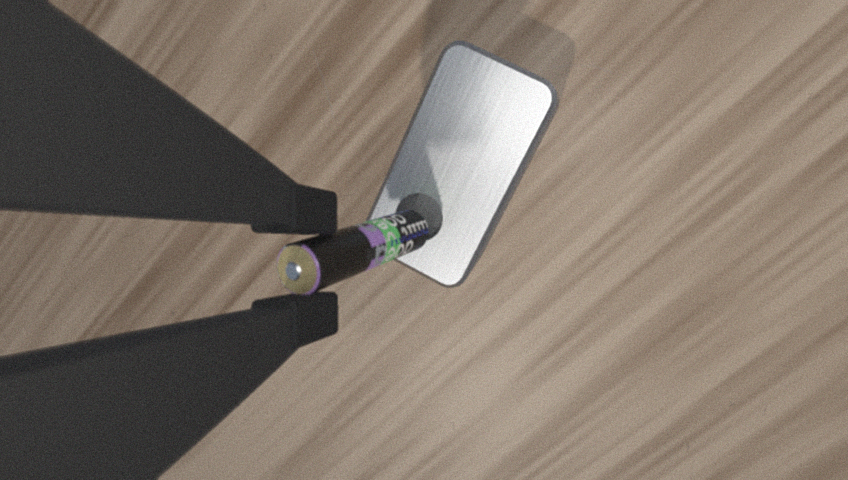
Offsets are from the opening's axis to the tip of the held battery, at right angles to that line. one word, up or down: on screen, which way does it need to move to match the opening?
up
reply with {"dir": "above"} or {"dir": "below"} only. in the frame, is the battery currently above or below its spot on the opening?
{"dir": "below"}
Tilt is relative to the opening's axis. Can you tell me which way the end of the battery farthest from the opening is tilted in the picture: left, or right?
Left
